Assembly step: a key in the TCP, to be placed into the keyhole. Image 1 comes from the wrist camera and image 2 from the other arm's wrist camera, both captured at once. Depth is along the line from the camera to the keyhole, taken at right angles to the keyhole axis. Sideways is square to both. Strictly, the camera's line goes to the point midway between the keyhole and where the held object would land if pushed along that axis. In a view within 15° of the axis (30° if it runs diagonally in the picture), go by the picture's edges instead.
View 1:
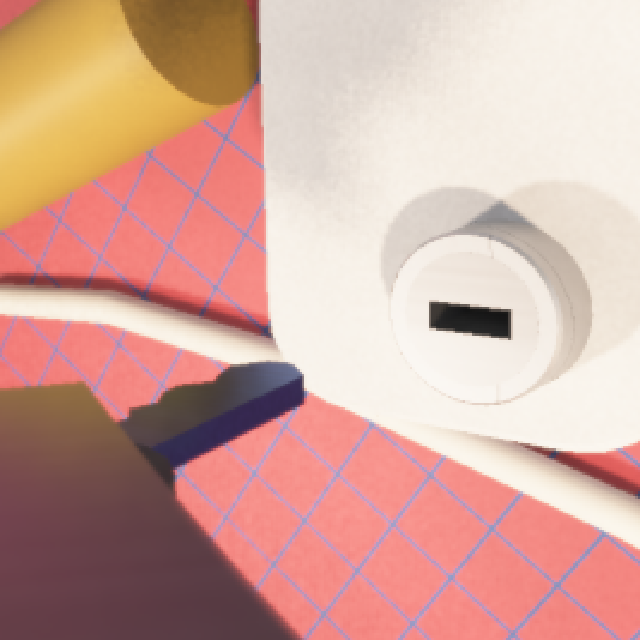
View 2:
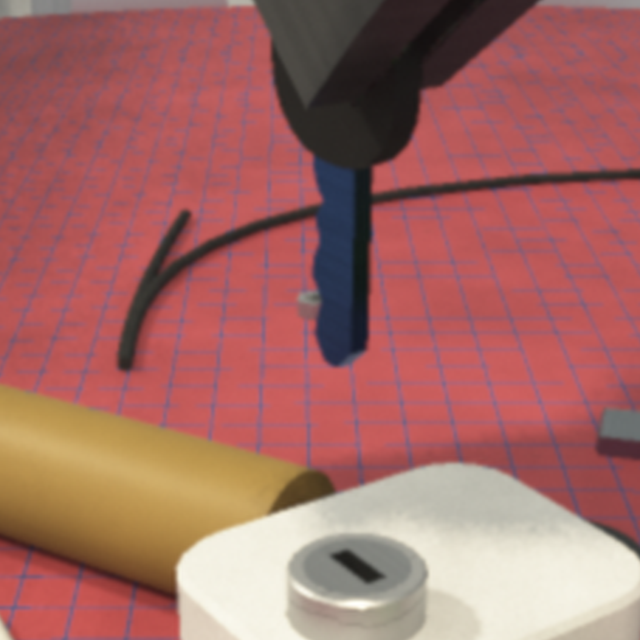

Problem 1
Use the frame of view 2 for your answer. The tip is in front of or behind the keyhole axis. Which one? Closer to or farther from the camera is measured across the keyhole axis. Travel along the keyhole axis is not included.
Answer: behind

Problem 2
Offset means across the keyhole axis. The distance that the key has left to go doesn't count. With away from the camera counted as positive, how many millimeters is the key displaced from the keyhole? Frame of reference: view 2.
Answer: 3.8 mm

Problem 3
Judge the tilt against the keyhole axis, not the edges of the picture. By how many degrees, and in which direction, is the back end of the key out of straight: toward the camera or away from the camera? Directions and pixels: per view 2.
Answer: 2°, toward the camera

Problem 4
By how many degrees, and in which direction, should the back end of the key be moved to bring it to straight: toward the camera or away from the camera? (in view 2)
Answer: 2°, away from the camera

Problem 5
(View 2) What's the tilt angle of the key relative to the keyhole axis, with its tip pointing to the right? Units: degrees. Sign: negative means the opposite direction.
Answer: -1

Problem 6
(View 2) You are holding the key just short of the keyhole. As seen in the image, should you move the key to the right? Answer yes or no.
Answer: Yes
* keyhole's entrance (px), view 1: (469, 319)
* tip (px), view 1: (281, 375)
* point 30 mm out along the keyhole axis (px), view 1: (311, 390)
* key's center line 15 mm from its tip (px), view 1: (189, 418)
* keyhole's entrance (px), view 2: (357, 566)
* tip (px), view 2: (338, 362)
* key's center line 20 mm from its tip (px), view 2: (341, 213)
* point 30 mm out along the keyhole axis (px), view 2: (358, 358)
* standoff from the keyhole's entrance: 27.9 mm
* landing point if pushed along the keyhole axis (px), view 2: (338, 551)
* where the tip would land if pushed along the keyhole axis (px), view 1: (428, 313)

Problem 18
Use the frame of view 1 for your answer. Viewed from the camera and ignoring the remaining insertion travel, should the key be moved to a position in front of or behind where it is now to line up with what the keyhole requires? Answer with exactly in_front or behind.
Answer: in_front

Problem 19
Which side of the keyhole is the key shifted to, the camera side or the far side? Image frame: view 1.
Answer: The far side, 4.0 mm.
